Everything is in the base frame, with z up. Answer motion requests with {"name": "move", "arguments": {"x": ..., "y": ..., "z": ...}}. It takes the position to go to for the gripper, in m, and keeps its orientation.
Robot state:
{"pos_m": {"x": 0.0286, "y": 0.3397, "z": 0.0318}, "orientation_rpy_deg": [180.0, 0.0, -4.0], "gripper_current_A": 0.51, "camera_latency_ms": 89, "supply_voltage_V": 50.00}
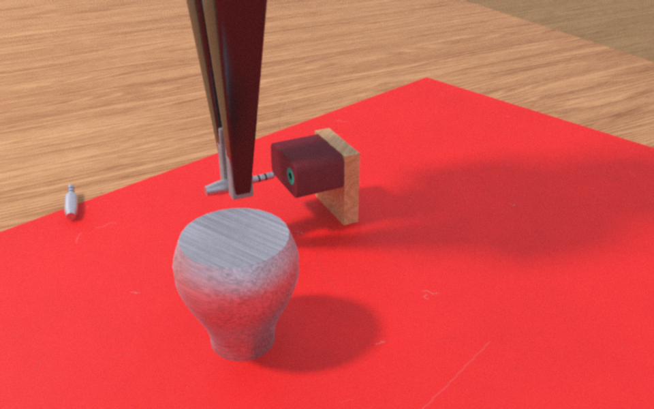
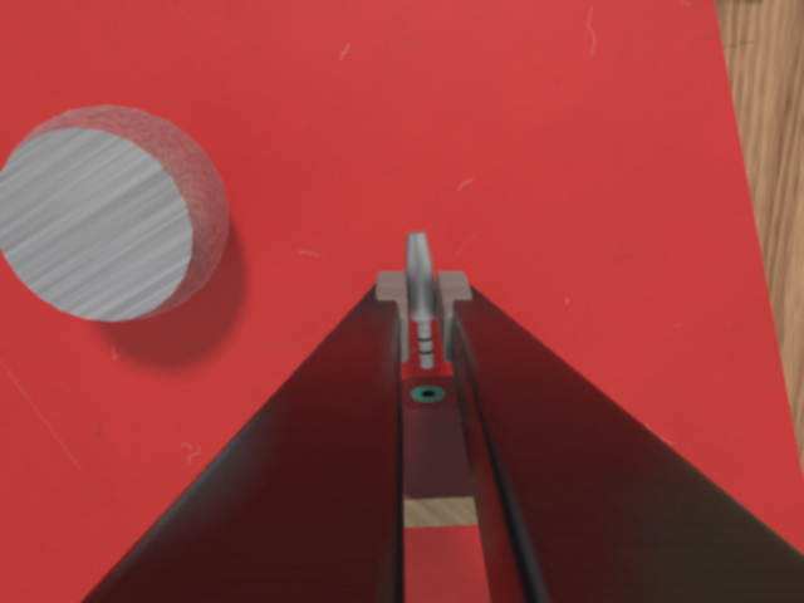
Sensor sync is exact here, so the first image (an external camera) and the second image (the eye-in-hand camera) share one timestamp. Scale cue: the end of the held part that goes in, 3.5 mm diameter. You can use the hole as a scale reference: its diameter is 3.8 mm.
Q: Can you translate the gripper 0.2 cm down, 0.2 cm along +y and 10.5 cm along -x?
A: {"name": "move", "arguments": {"x": -0.0764, "y": 0.3417, "z": 0.0298}}
